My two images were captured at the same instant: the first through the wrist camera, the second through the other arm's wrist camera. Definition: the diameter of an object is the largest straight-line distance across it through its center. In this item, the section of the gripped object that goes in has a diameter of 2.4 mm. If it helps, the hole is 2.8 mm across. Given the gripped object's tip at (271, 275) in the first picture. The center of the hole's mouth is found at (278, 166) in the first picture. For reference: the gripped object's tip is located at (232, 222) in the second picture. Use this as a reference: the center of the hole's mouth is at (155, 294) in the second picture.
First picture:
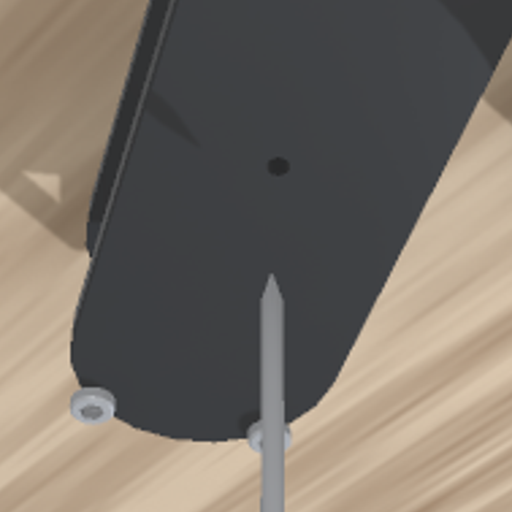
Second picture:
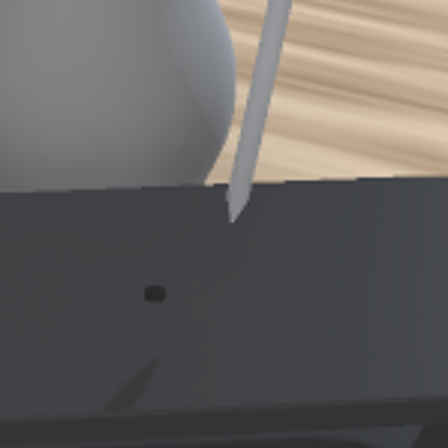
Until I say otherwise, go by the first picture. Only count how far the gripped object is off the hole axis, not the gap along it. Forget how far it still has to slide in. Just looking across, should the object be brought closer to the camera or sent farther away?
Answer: closer

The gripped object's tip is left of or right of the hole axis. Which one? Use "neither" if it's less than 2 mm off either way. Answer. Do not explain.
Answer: neither

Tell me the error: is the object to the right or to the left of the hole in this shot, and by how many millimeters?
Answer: To the left, 1.0 millimeters

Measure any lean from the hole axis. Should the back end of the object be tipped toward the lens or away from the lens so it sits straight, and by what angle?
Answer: Toward the lens, 8°

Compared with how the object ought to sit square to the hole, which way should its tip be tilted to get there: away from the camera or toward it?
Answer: Away from the camera

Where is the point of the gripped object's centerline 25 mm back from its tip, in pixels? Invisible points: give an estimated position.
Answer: (272, 475)

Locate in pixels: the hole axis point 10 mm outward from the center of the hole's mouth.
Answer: (279, 226)

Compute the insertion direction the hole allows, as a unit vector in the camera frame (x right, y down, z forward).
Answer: [-0.01, -0.62, 0.78]

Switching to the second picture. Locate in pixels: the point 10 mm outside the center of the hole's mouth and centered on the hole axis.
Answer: (156, 228)

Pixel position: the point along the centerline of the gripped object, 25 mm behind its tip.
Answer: (272, 36)

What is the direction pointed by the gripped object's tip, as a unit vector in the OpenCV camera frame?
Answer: [-0.13, 0.85, 0.51]

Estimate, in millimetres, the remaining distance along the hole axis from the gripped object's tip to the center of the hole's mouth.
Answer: 8.9 mm

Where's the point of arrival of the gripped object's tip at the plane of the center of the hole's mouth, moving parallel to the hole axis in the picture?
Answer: (229, 279)

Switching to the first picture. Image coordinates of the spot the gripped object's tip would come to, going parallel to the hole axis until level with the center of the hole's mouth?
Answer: (270, 221)

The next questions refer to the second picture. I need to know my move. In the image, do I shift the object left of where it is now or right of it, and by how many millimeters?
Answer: Left of it, 8.4 mm

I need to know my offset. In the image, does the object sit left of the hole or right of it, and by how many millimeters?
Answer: Right of it, 8.4 mm

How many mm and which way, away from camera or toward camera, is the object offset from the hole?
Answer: 2.8 mm away from the camera.

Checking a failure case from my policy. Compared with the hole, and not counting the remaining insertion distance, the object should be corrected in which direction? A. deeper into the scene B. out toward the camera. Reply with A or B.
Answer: B
